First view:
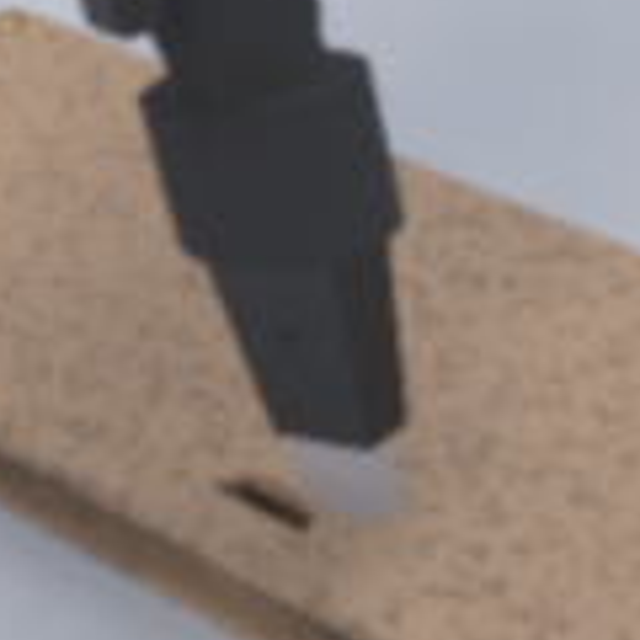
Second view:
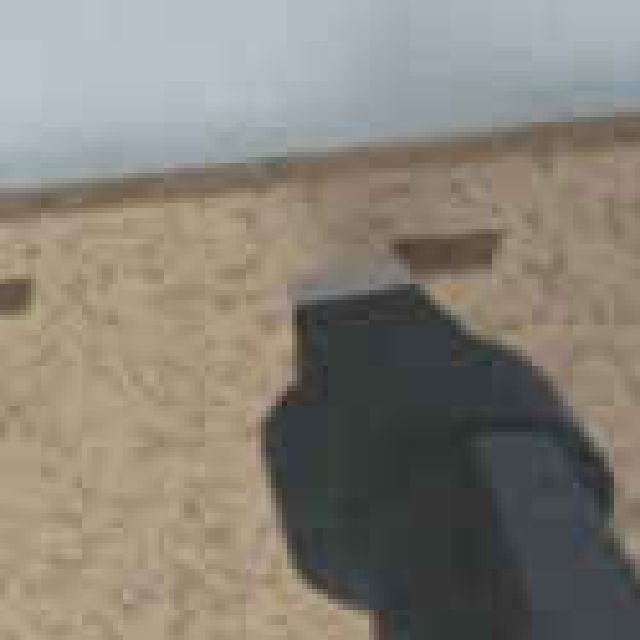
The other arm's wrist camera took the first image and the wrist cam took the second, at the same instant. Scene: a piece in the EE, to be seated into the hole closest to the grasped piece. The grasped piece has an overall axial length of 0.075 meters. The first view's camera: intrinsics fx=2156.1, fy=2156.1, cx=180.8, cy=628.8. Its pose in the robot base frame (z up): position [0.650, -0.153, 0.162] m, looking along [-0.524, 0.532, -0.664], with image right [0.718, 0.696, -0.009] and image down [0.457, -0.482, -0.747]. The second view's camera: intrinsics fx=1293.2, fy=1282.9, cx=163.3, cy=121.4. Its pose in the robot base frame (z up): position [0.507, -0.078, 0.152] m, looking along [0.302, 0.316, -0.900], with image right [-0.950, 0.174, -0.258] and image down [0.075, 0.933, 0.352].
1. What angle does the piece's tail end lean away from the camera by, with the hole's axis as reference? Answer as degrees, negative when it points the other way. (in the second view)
-7.6
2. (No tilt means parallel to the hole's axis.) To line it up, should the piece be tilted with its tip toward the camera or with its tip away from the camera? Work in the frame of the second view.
Tilt it 7.6° with its tip toward the camera.
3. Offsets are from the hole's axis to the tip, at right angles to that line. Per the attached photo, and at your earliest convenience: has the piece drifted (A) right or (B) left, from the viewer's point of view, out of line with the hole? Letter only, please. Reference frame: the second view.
B
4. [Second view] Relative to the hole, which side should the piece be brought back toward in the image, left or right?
Right
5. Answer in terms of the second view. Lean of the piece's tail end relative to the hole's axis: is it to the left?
no
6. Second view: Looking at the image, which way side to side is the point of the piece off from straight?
Left
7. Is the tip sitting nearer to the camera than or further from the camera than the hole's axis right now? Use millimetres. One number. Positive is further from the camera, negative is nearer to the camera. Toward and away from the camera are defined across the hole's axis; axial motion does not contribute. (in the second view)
4.7
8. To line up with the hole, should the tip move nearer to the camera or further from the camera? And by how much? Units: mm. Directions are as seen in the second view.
4.7 mm nearer
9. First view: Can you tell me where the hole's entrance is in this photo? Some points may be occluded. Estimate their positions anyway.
(270, 496)
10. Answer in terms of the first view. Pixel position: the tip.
(360, 505)
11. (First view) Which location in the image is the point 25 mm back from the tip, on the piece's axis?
(305, 295)
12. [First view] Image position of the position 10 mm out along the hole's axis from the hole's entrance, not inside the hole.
(271, 424)
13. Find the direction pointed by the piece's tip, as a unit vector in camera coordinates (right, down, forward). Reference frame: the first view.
[0.26, 0.84, 0.48]
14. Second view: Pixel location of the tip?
(341, 287)
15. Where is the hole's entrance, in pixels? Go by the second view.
(446, 256)
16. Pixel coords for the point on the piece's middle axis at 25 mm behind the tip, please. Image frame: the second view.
(389, 387)
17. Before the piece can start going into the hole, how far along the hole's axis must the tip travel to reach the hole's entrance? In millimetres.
4.7 mm
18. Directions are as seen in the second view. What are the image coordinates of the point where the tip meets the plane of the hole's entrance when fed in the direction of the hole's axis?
(346, 269)
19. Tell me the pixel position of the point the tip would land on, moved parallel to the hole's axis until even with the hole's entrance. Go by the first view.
(358, 538)
